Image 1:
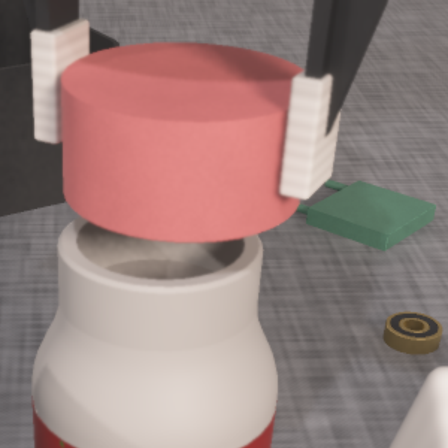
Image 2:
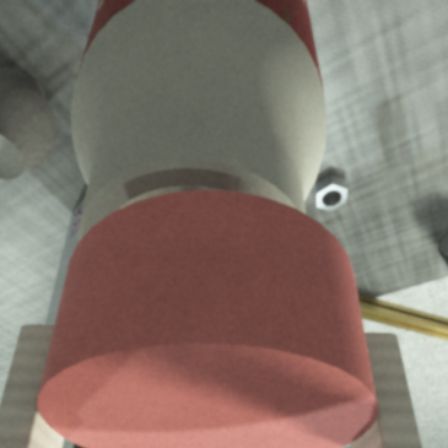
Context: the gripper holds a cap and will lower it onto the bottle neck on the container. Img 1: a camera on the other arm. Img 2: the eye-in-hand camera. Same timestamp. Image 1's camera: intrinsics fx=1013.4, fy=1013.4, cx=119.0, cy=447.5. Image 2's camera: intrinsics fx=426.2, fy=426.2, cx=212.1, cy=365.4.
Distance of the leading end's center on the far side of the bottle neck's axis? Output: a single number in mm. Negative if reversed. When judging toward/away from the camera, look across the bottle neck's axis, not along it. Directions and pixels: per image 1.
0.5
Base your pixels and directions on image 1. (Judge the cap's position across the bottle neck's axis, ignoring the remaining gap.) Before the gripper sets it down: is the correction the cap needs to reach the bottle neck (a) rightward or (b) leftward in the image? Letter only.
b
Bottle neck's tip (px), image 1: (160,240)
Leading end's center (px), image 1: (181,191)
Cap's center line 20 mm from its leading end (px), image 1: (186,99)
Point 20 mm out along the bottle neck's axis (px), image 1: (163,153)
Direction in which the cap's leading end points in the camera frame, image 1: [-0.01, 0.80, 0.60]
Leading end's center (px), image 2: (210,304)
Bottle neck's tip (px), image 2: (194,264)
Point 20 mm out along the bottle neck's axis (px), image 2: (190,348)
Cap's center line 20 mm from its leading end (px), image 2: (208,402)
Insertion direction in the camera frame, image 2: [0.02, -0.88, 0.47]
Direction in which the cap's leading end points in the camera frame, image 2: [0.02, -0.88, 0.47]
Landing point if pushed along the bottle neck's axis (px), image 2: (211,257)
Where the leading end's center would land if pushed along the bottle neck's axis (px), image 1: (178,239)
